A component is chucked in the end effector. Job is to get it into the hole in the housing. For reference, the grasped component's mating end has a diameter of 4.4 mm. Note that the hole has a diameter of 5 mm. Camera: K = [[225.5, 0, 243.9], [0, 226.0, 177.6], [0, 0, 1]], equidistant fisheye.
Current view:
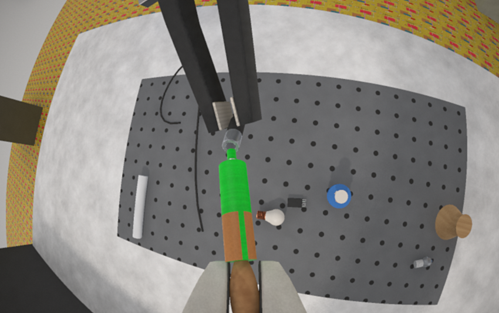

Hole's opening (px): (230, 146)
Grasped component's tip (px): (231, 150)
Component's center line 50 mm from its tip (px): (240, 256)
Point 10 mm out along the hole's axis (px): (226, 160)
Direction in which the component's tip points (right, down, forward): [-0.10, -0.90, 0.42]
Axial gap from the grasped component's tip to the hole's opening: 2 mm
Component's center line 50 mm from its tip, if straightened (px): (206, 243)
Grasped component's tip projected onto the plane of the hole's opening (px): (231, 148)
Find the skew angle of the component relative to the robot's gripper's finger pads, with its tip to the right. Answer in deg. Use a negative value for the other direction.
-6
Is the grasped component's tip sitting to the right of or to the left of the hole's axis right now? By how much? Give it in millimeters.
Right, 1 mm
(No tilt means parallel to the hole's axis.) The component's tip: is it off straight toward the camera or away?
Toward, by 15°.
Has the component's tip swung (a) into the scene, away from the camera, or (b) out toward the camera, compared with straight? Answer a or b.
b
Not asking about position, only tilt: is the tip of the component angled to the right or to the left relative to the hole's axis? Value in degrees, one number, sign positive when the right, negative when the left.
-17
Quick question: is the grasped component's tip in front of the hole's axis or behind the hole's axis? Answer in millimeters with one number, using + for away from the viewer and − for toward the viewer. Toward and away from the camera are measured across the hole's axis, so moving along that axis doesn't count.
1
